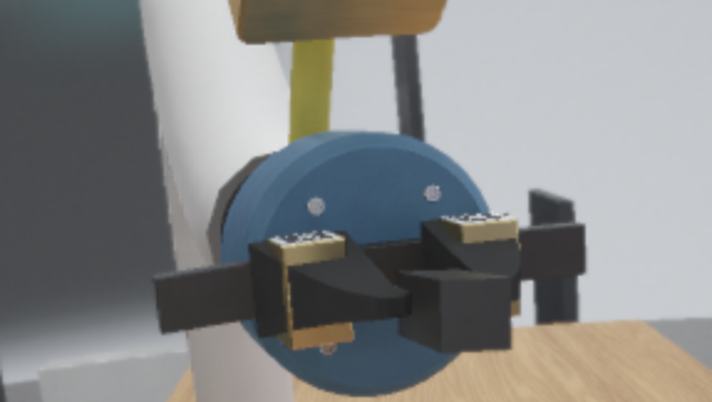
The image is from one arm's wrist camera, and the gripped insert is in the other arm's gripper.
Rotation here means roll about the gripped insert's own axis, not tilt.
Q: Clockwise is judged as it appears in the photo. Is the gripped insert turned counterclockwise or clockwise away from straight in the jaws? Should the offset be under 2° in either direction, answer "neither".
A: clockwise
